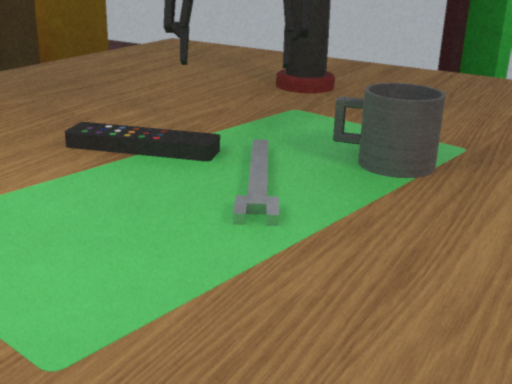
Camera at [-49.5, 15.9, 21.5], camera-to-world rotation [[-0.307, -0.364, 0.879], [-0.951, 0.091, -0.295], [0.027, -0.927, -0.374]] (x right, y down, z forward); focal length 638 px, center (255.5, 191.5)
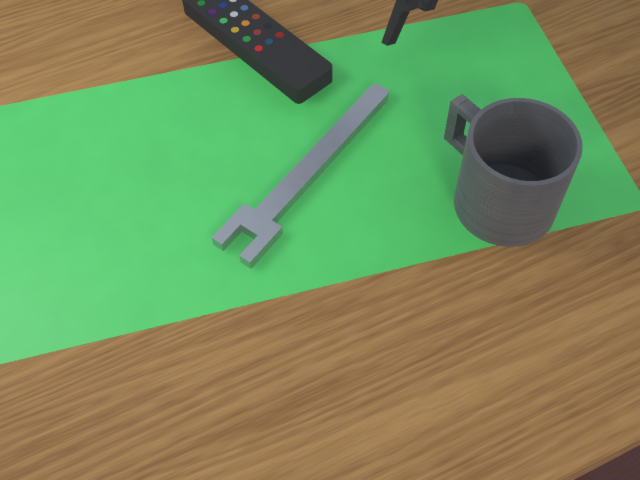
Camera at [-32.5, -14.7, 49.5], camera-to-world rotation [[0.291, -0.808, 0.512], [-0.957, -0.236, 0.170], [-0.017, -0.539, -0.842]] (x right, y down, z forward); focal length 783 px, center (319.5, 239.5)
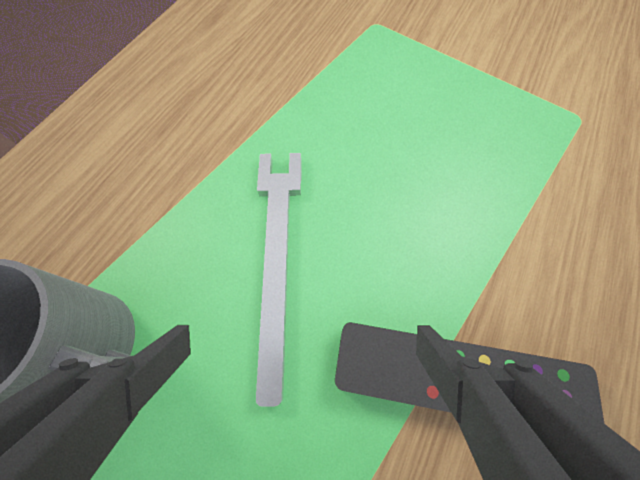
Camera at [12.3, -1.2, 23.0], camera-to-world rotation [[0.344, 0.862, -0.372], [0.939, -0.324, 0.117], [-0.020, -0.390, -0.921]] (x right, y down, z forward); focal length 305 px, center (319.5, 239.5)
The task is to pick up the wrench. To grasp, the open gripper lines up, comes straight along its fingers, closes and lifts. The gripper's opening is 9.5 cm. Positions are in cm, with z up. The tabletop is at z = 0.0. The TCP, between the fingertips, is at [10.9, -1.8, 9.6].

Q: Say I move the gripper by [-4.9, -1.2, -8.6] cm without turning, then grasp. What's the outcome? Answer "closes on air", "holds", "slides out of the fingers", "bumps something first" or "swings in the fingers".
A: holds

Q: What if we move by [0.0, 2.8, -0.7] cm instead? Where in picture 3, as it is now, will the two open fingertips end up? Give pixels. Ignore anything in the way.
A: [257, 318] and [468, 318]

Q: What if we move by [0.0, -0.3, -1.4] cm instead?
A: [196, 344] and [402, 345]
